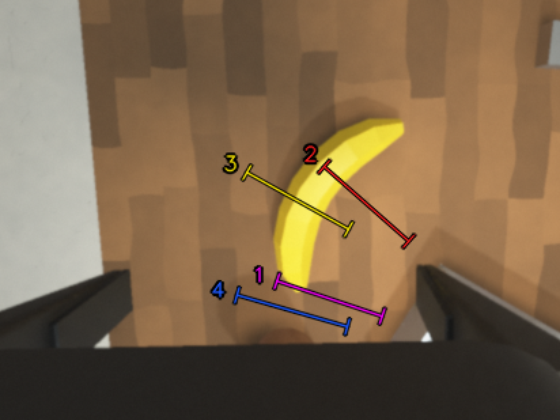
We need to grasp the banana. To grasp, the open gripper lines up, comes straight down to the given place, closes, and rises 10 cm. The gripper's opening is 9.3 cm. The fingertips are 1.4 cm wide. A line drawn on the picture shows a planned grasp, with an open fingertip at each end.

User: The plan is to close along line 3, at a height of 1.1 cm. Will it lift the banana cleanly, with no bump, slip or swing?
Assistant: Yes.
